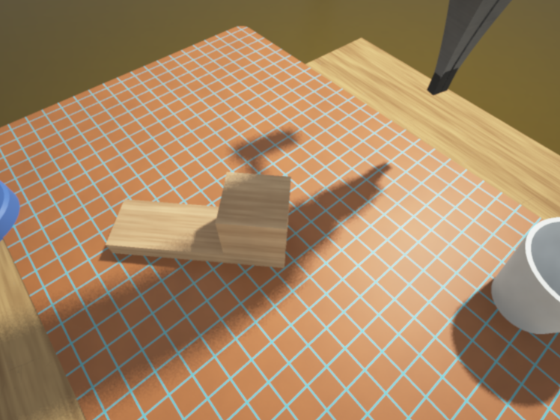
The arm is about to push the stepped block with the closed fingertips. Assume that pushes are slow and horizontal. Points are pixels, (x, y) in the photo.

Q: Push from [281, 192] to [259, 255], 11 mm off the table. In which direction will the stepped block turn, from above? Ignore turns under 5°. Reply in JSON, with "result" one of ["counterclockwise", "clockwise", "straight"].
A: {"result": "clockwise"}
